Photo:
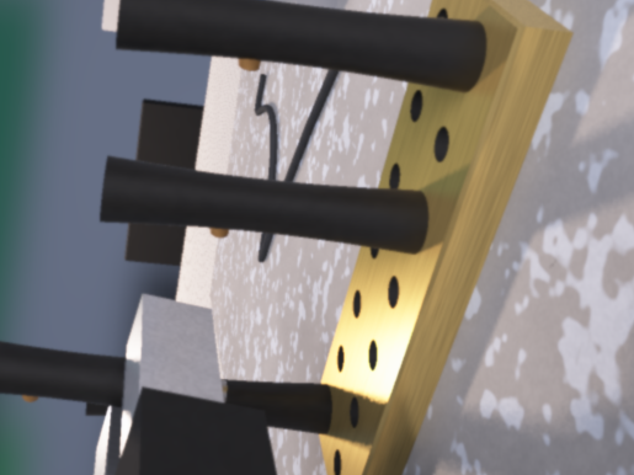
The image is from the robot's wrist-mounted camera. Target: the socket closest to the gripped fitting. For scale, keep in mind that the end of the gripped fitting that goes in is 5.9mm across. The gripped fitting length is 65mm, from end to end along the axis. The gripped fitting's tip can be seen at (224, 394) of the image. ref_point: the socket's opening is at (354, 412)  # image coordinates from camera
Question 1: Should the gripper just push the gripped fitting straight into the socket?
No. Move the gripped fitting 1.5 mm down in the image and 2.0 mm toward the camera. Then guide it straight in.
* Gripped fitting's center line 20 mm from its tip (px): (135, 383)
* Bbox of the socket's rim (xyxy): [349, 396, 358, 428]
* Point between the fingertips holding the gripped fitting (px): (152, 378)
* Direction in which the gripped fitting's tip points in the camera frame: [0.98, 0.15, 0.09]
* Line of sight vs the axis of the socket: 73°
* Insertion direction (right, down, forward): [0.99, 0.11, 0.09]
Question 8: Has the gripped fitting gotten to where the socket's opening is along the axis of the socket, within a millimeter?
No
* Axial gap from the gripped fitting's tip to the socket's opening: 29.3 mm
